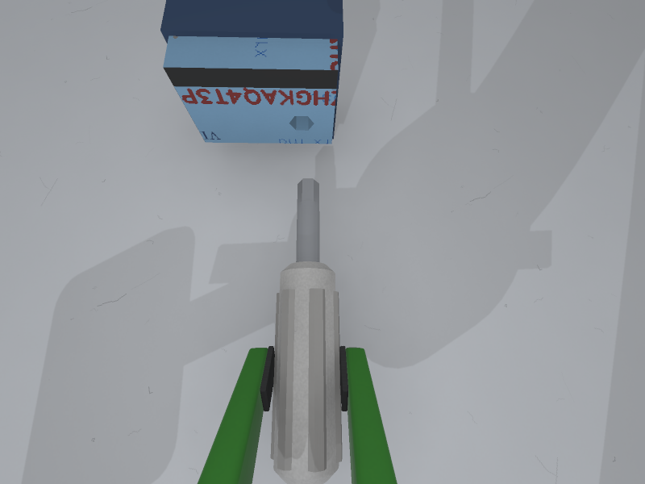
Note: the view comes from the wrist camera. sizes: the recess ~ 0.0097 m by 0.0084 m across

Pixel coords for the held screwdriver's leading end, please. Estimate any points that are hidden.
(308, 182)

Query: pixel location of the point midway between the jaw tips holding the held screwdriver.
(307, 356)

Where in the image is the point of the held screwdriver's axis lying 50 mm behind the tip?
(307, 308)

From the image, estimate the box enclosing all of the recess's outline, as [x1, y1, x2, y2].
[289, 116, 313, 130]

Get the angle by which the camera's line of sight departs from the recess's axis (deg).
52 degrees

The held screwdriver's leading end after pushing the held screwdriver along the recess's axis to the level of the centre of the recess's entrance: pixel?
(308, 141)

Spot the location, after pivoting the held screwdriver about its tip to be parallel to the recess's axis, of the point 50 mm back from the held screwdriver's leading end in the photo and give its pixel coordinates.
(307, 308)

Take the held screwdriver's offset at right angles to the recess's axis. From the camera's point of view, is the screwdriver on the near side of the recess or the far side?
The far side.

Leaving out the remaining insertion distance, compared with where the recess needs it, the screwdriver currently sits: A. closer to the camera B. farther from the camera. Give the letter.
B

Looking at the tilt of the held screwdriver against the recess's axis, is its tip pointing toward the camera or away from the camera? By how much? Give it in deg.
0 degrees

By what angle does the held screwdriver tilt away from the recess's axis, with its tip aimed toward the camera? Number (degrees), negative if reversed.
0

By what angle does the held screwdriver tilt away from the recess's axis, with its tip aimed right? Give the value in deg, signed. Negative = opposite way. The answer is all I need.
0

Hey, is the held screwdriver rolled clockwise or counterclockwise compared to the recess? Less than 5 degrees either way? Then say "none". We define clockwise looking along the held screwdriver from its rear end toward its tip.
none

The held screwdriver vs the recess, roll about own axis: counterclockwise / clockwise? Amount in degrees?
Counterclockwise, 2 degrees

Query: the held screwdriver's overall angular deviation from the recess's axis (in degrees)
0 degrees
